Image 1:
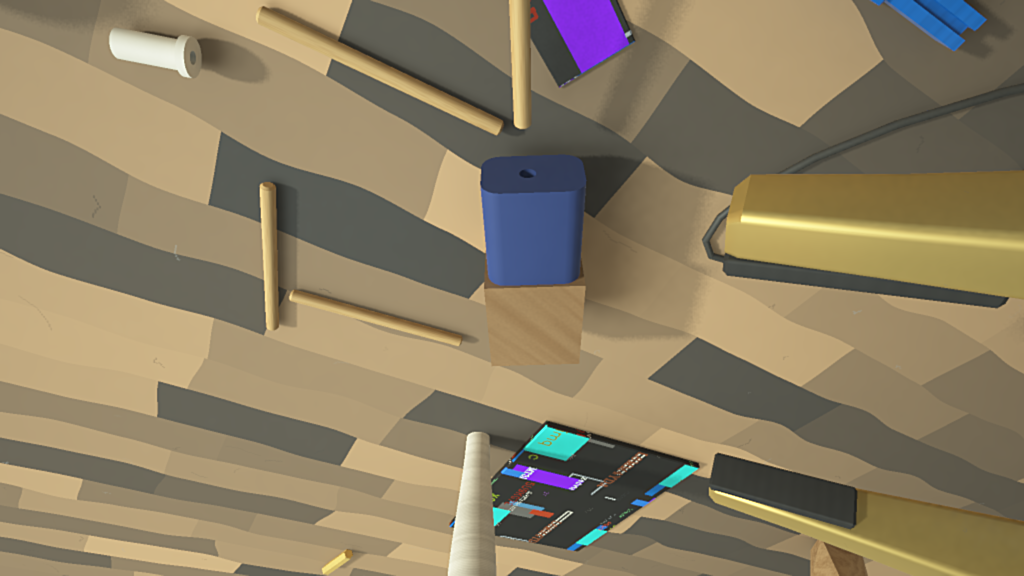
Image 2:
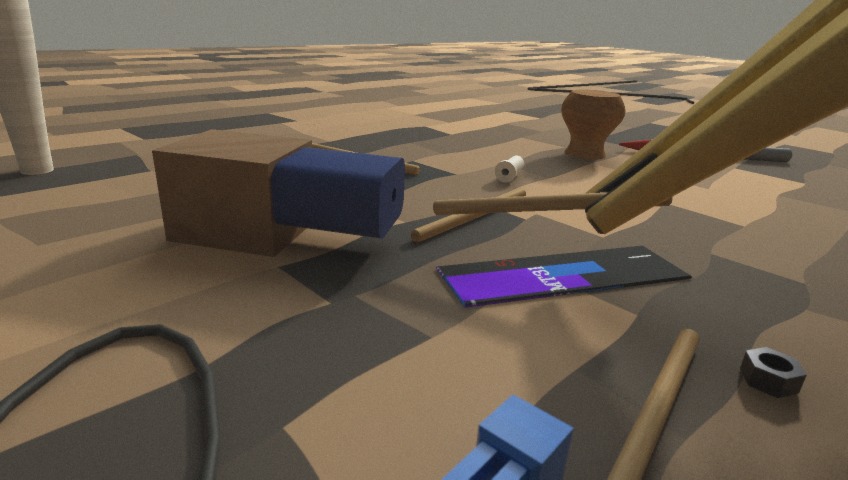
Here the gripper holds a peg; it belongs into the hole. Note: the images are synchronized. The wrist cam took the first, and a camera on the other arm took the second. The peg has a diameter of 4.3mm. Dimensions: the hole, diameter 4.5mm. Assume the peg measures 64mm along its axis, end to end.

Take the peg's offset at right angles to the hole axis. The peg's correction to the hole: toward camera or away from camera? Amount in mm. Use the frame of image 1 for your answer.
Toward camera, 3 mm.
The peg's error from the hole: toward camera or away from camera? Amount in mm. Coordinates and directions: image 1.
Away from camera, 3 mm.
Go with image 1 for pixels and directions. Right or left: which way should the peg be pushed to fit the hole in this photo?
It should be pushed to the right.
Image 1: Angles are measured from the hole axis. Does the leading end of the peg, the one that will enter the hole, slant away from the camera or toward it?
away
